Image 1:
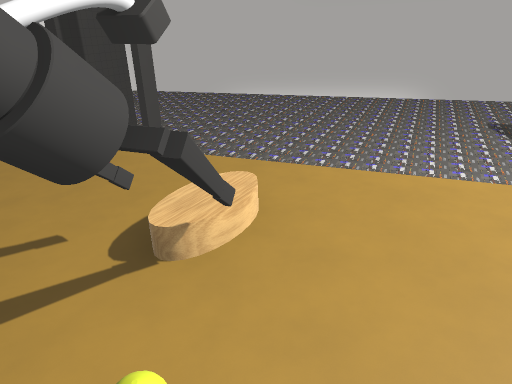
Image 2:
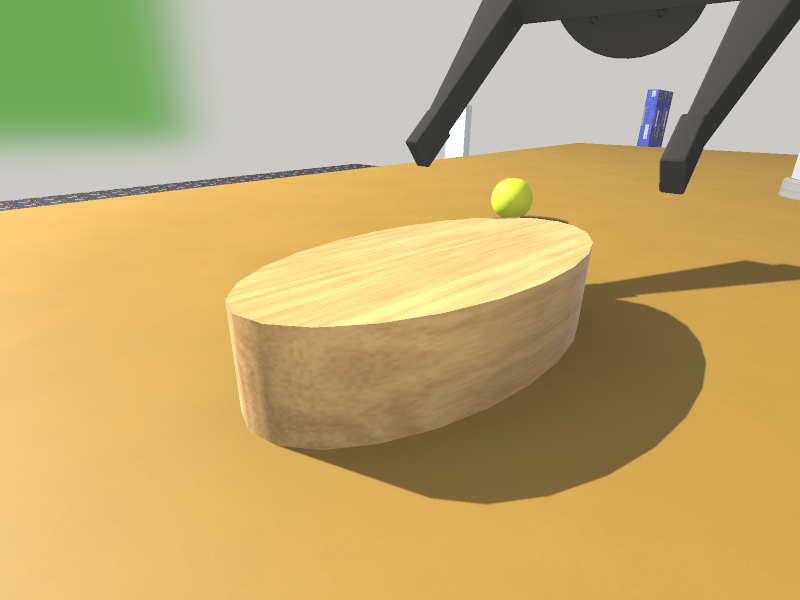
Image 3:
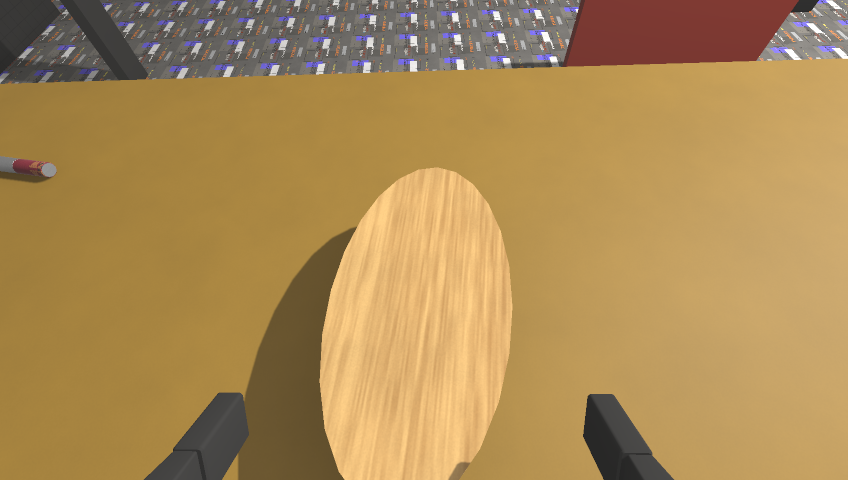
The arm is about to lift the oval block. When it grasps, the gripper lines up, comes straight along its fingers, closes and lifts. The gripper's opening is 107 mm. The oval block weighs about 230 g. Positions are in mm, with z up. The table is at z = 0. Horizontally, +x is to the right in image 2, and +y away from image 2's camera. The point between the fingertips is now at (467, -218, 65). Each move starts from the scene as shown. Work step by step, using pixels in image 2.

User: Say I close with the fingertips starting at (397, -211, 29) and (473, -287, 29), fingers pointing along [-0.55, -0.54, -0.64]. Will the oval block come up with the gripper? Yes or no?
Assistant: Open fingertips: (362, 239) and (579, 305)
Their height above the table: 29 mm
Way in: clear.
The fingers overlap it by 21 mm from their tips.
Width at the pads: 81 mm
Once gripped, the pads press on it head-on.
Weight: about 230 g
Center of mass: (442, 299)
The pads can hold that.
Answer: Yes

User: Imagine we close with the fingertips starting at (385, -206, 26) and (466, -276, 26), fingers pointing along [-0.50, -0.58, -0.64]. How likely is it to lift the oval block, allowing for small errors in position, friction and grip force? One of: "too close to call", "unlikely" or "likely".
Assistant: Open fingertips: (337, 242) and (546, 300)
Their height above the table: 26 mm
Way in: a finger hits the oval block at (583, 253).
Answer: unlikely

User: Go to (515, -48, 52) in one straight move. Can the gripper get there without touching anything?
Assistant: Path of the gripper's tip: (522, 164) to (527, 158)
Height above the table: 65 mm to 52 mm
Nothing is in the way.
Answer: Yes.

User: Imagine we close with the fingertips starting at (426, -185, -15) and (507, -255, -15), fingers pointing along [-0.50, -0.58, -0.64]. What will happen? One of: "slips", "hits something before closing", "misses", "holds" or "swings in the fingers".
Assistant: Open fingertips: (417, 303) and (615, 371)
Their height above the table: -15 mm
Way in: a finger hits the table at (447, 266).
Answer: hits something before closing

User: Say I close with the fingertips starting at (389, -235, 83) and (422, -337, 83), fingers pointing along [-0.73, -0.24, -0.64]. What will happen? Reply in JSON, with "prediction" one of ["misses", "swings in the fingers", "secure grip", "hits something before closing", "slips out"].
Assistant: Open fingertips: (332, 116) and (443, 128)
Their height above the table: 83 mm
Way in: clear.
Between the pads: nothing. They close 53 mm to the side of it.
Answer: {"prediction": "misses"}

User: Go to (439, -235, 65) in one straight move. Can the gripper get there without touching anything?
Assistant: Path of the gripper's tip: (522, 164) to (461, 167)
Height above the table: 65 mm to 65 mm
Nothing is in the way.
Answer: Yes.

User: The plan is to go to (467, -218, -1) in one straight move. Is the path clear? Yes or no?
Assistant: Path of the gripper's tip: (522, 164) to (506, 305)
Height above the table: 65 mm to -1 mm
After 59 mm, a finger hits the table at (424, 274).
Answer: No

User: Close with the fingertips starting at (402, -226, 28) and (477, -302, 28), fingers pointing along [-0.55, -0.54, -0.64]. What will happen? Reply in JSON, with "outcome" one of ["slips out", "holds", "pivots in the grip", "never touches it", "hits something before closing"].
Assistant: Open fingertips: (370, 250) and (612, 328)
Their height above the table: 28 mm
Way in: clear.
The fingers overlap it by 22 mm from their tips.
Width at the pads: 81 mm
Once gripped, the pads press on it head-on.
Weight: about 230 g
Center of mass: (442, 299)
The pads can hold that.
Answer: {"outcome": "holds"}
